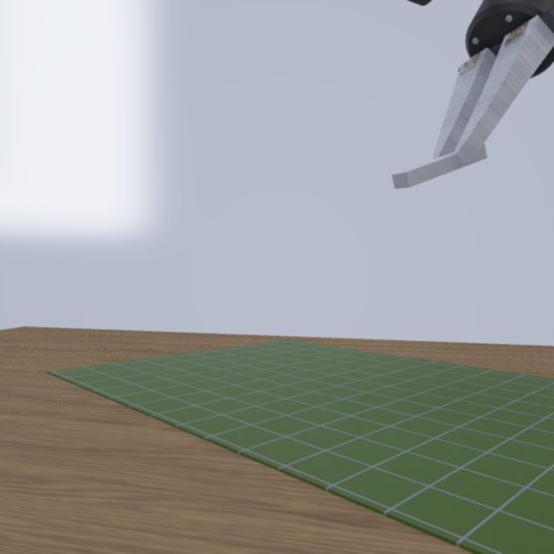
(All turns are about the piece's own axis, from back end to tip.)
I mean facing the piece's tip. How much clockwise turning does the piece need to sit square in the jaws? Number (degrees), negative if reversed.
-10
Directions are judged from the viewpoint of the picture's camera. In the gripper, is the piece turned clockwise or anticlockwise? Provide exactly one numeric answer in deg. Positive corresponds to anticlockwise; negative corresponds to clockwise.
-10
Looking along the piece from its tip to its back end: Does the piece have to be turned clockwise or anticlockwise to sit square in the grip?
anticlockwise
